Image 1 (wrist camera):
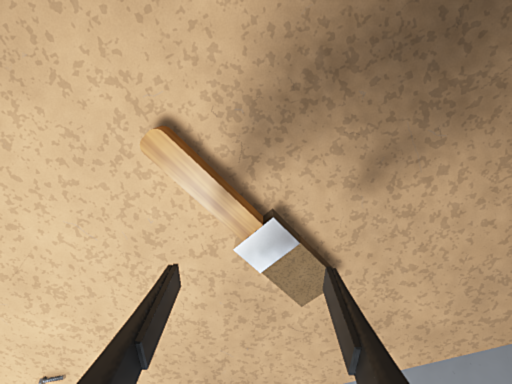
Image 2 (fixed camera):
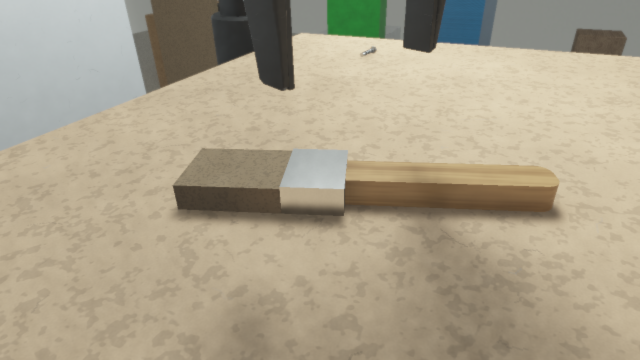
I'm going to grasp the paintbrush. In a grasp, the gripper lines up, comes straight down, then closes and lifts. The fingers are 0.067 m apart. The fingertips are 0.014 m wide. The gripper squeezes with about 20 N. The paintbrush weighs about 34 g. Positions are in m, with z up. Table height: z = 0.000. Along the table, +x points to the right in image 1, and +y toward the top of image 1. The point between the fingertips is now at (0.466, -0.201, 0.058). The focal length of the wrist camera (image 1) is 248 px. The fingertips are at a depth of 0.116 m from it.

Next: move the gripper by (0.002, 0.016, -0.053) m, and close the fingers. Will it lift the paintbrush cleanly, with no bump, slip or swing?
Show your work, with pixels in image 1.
Open fingertips: (205, 197) and (310, 199)
Their height above the table: 0.006 m
Way in: a finger hits the paintbrush at (201, 191).
Answer: No.
